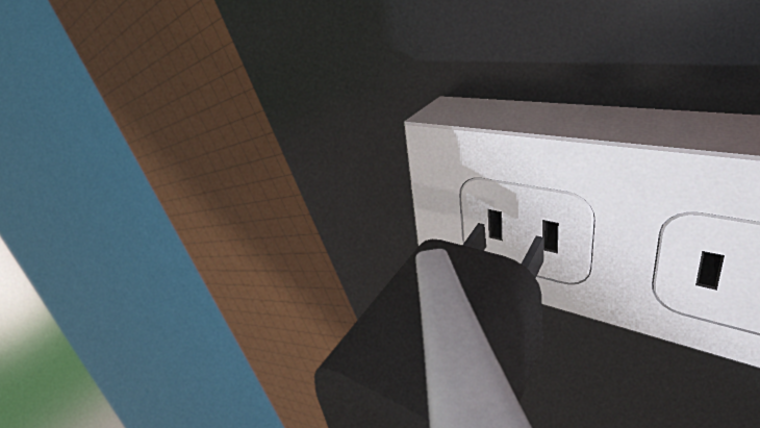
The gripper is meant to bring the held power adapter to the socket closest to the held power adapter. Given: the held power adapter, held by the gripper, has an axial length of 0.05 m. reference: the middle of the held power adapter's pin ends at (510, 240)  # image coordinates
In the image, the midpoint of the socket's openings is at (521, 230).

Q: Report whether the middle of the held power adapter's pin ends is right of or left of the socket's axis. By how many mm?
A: Left, 1.0 mm
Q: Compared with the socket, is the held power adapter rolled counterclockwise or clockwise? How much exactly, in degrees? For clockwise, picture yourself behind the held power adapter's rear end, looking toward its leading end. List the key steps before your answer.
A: Across its leading end, its midline runs from (480, 233) to (544, 248)
Matched to the socket, that would run from (479, 232) to (544, 248)
So it's rolled about 1° counterclockwise
Answer: Counterclockwise, 1 deg
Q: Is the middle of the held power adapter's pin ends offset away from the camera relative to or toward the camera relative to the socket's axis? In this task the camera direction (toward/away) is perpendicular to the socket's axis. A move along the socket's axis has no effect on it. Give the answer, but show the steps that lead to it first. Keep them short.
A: Leading end at (510, 240), socket at (521, 230)
Gap along the axis ≈ 7.7 mm
Pushed straight in, it lands at (521, 222)
Its miss has a component of 7.4 px toward the camera
Scale that way ≈ 3.46 px/mm
Offset = 7.4 / 3.46 = 2.1 mm
Answer: Toward
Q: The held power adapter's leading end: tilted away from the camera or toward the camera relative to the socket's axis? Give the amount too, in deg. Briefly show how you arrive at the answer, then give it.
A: If it were straight, the held power adapter would be seen about 39° from end-on
It's seen about 43° from end-on
Its rear end leans 43 - 39 = 4° away from the camera, so its leading end points toward the camera
Answer: Toward, 4 deg
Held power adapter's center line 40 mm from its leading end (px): (419, 394)
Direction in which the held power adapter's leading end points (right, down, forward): [0.55, -0.46, 0.70]
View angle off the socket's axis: 38 deg
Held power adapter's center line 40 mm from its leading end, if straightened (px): (424, 386)
